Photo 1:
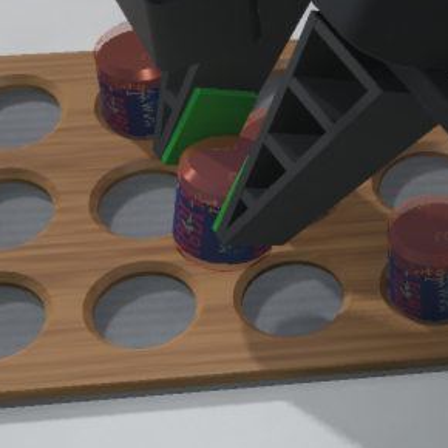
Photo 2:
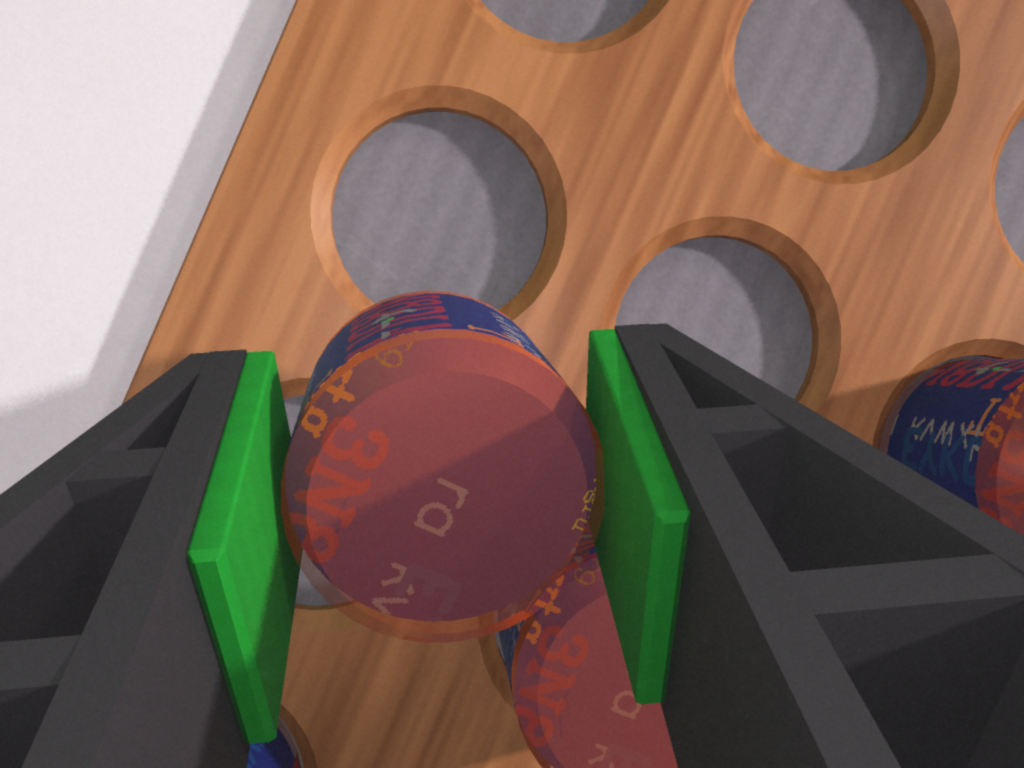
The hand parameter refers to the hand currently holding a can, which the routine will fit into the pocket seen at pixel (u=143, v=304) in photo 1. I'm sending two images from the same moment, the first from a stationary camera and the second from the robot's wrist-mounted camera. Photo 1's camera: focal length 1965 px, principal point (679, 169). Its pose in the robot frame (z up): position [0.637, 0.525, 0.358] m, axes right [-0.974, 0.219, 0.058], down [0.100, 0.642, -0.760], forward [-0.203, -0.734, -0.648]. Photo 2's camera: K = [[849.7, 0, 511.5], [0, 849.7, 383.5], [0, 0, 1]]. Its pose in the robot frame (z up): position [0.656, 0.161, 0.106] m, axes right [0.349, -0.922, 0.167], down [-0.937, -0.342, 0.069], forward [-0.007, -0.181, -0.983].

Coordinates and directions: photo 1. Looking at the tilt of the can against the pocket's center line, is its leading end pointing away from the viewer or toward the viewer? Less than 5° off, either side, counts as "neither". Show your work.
Leading end at (221, 245)
20 mm back along its center line: (229, 181)
If it were straight, that would be at (214, 189)
The difference has a component of 7.2 px away from the viewer
At about 2.94 px/mm, that's 7.2 / 2.94 = 2.4 mm
Its tail end leans asin(2.4 / 20) = 7° that way, so its leading end points toward the viewer
=> Toward
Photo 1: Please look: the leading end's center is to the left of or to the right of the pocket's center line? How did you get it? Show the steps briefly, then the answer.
Leading end at (221, 245), pocket at (143, 304)
Gap along the axis ≈ 11.6 mm
Pushed straight in, it lands at (226, 275)
Its miss has a component of 86.0 px to the right
Scale that way ≈ 4.1 px/mm
Offset = 86.0 / 4.1 = 21.0 mm
=> Right
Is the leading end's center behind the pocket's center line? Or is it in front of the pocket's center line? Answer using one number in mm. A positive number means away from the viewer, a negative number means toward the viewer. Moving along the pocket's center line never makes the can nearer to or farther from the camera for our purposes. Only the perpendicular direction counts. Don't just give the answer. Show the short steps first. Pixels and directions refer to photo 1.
Leading end at (221, 245), pocket at (143, 304)
Gap along the axis ≈ 11.6 mm
Pushed straight in, it lands at (226, 275)
Its miss has a component of 14.5 px away from the viewer
Scale that way ≈ 2.97 px/mm
Offset = 14.5 / 2.97 = 4.9 mm
=> 4.9
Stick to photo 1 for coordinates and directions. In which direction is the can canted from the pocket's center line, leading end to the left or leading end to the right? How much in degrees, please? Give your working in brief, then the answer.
Leading end at (221, 245)
20 mm back along its center line: (229, 181)
If it were straight, that would be at (214, 189)
The difference has a component of 16.4 px to the right
At about 4.22 px/mm, that's 16.4 / 4.22 = 3.9 mm
Its tail end leans asin(3.9 / 20) = 11° that way, so its leading end points to the left
=> Left, 11°
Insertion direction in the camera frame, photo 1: [-0.07, 0.70, 0.71]
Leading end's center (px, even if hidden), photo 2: (430, 406)
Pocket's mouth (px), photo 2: (440, 214)
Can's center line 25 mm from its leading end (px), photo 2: (448, 500)
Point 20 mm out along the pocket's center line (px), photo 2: (441, 179)
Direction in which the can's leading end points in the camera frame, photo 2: [-0.15, -0.25, 0.96]
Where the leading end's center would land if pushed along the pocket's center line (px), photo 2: (431, 400)
